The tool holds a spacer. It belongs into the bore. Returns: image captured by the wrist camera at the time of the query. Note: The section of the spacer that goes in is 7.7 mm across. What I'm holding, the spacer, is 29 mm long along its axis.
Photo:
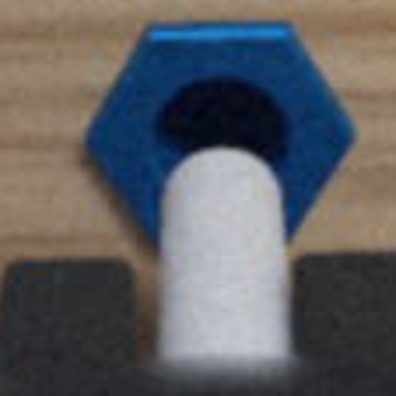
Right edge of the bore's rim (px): (289, 140)
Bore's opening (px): (220, 143)
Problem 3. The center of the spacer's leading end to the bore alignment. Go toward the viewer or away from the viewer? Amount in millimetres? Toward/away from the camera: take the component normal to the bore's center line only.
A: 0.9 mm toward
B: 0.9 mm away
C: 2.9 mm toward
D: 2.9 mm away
B
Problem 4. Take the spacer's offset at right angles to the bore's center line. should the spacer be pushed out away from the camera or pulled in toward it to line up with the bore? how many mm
pushed out away from the camera, 0.9 mm
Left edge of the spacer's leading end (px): (163, 204)
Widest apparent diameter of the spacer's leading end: 117 px
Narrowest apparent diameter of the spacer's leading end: 104 px
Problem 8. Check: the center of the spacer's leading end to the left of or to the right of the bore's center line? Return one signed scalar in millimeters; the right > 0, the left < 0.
0.0
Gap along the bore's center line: 11.2 mm
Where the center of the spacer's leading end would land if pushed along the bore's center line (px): (219, 132)
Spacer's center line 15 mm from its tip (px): (224, 318)
